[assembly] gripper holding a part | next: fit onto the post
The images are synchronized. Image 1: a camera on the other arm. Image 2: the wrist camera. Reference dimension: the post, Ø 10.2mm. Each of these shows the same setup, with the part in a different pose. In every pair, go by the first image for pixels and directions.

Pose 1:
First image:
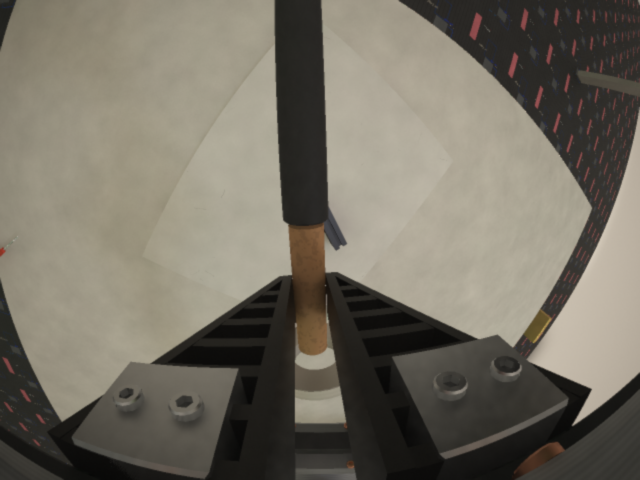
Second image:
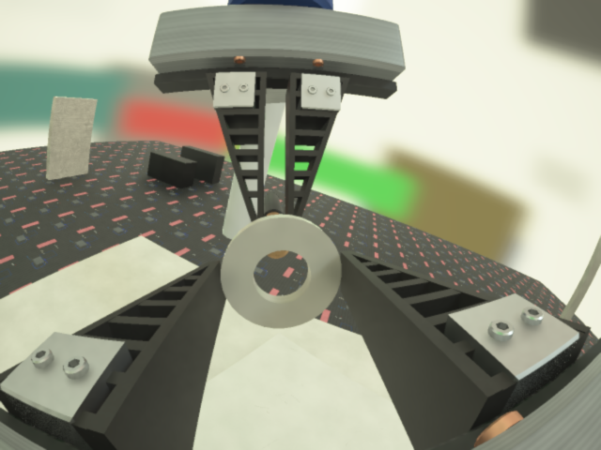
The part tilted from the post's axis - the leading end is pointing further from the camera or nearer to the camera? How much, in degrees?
0 deg
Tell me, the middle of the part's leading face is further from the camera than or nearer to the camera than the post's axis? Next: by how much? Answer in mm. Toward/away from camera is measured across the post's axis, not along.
6.5 mm further
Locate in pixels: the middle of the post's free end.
(313,348)
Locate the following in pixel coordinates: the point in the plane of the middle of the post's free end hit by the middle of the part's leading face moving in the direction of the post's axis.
(315,336)
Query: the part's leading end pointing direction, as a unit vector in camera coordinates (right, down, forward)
[-0.08, -0.93, -0.35]
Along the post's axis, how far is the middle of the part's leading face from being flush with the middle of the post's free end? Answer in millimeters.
8.2 mm

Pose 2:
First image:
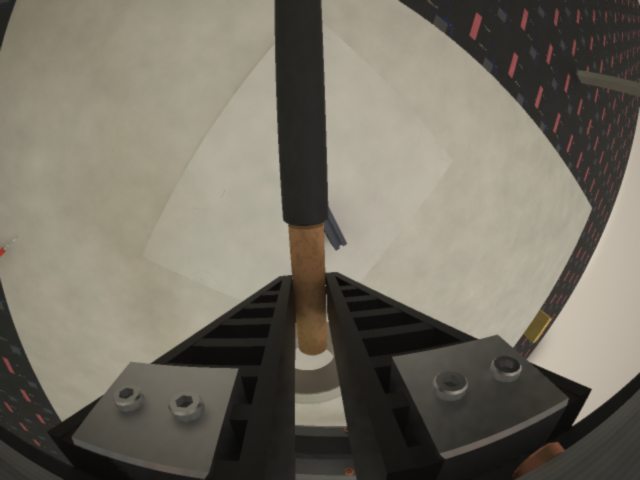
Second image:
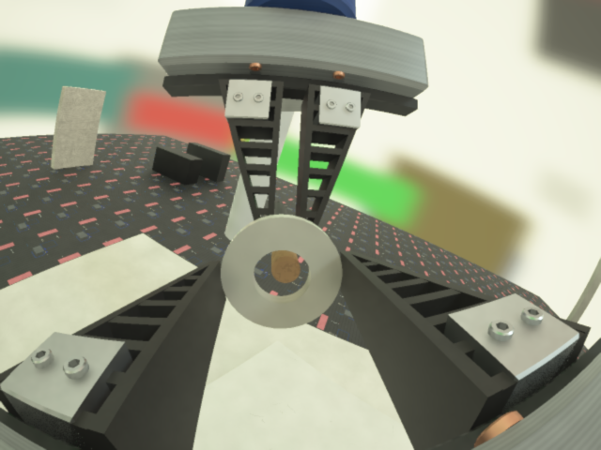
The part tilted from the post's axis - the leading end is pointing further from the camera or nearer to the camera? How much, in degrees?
0 deg
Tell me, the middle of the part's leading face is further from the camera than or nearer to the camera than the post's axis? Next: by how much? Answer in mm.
0.3 mm nearer
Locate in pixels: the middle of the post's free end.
(313,348)
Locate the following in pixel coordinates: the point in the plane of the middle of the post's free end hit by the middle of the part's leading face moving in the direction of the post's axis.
(308,349)
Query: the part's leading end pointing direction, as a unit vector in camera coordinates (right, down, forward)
[-0.03, -0.94, -0.34]
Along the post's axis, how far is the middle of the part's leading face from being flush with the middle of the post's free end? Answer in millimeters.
1.2 mm

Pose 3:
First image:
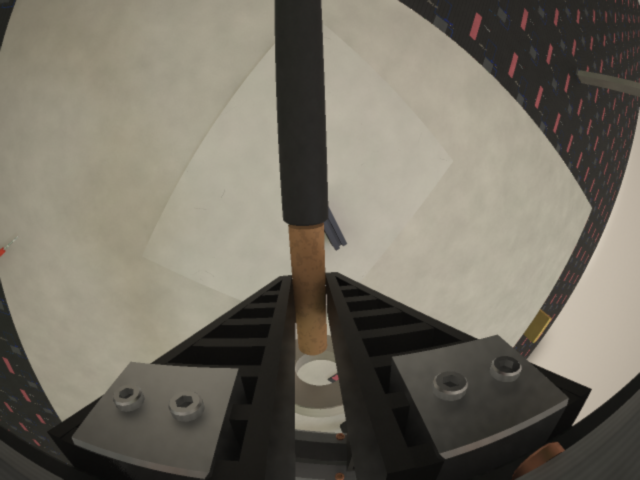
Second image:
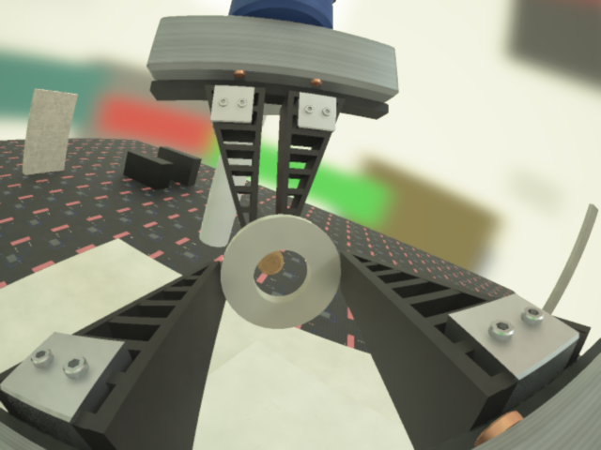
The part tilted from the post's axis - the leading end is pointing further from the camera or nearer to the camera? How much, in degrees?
0 deg
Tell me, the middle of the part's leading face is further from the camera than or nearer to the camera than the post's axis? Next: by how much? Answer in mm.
0.3 mm nearer
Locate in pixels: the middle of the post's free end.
(313,348)
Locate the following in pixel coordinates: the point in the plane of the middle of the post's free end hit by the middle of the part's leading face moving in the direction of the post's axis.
(319,348)
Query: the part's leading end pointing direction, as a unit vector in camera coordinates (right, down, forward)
[-0.03, -0.94, -0.34]
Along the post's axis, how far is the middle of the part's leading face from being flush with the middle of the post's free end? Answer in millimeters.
9.6 mm

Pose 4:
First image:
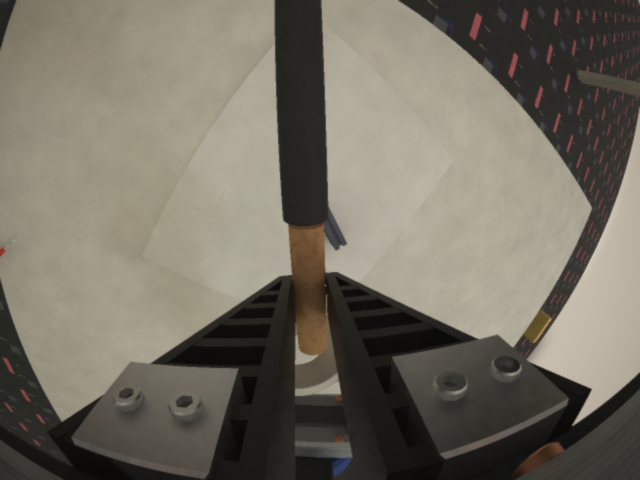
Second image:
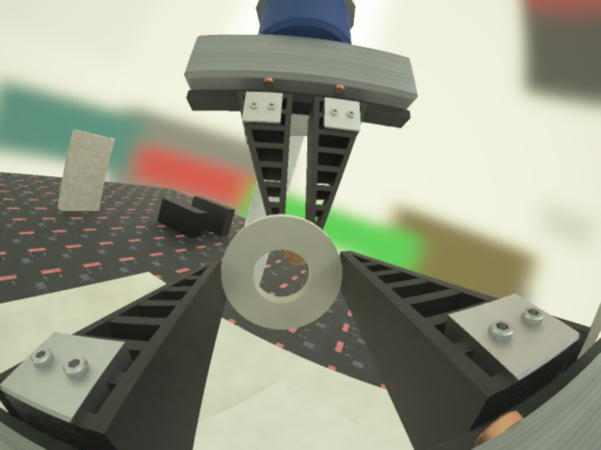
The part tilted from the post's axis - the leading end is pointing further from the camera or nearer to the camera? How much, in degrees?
10 deg nearer
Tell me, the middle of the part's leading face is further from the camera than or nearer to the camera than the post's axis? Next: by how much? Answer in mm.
7.0 mm further
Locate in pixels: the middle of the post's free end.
(313,348)
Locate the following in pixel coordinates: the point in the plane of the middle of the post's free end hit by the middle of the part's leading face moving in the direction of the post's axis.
(296,337)
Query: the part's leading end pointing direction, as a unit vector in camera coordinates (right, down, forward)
[-0.02, -0.87, -0.50]
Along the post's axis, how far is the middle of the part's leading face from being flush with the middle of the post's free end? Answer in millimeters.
3.6 mm
